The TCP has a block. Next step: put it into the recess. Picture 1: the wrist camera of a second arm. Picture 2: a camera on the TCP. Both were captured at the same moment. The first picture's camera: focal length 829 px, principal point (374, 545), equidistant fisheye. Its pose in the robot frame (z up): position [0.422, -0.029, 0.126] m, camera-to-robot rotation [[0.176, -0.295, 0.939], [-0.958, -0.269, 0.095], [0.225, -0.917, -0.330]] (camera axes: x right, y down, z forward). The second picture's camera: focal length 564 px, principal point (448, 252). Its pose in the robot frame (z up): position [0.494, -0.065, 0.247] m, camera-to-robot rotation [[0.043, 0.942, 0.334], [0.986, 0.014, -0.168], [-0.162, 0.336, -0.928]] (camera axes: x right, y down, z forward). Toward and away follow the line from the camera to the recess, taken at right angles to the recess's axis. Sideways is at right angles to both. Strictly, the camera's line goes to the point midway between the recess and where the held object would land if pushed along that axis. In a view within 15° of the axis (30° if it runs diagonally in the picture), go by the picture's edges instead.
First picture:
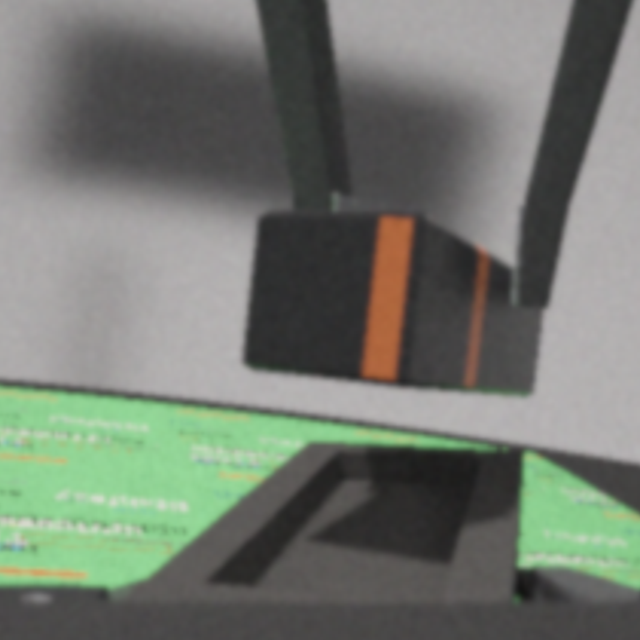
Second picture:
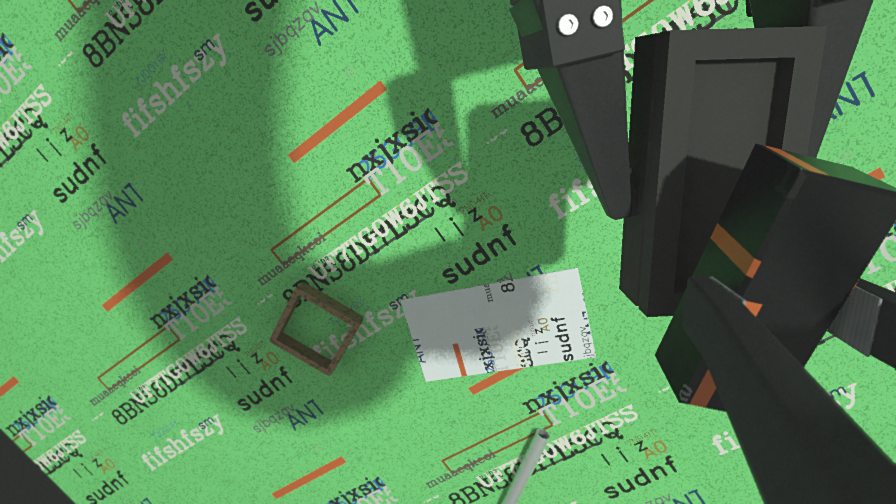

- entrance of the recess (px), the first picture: (375, 505)
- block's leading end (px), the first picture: (412, 385)
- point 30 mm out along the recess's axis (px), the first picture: (375, 278)
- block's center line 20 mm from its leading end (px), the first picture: (428, 254)
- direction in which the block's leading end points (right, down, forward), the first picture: [-0.11, 0.97, 0.21]
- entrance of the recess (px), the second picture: (731, 181)
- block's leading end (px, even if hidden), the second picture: (743, 267)
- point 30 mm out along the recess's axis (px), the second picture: (808, 206)
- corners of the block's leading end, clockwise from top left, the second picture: (755, 147), (842, 168), (732, 366), (658, 350)
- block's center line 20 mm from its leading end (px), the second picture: (785, 309)
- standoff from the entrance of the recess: 13.5 mm
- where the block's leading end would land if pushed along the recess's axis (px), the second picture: (714, 251)
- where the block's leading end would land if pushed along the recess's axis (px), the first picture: (411, 471)
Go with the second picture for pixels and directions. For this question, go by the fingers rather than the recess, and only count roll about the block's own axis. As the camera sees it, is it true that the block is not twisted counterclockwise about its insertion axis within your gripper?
Yes
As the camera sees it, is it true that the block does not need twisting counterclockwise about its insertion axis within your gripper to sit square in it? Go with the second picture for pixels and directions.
No
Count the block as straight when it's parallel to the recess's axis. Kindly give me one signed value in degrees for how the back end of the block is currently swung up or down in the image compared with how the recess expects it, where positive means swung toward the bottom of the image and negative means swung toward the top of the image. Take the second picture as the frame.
+9.9°
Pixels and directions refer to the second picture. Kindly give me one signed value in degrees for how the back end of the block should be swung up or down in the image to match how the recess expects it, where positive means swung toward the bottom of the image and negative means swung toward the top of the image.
-9.9°
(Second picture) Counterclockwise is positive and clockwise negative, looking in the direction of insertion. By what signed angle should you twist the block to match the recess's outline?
+14.4°
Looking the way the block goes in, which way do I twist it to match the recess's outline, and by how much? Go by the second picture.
Counterclockwise, 14.4°
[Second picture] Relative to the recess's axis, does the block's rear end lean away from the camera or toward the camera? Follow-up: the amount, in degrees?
toward, 0.8°
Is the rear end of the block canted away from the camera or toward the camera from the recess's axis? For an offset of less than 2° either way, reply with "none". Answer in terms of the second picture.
none
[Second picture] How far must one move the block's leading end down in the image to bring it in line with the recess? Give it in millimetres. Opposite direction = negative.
-17.9
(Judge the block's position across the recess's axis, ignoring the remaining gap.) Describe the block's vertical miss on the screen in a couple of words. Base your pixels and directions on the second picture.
Too far down
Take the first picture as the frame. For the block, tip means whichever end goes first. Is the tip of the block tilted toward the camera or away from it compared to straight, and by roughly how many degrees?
Toward the camera, 7.8°
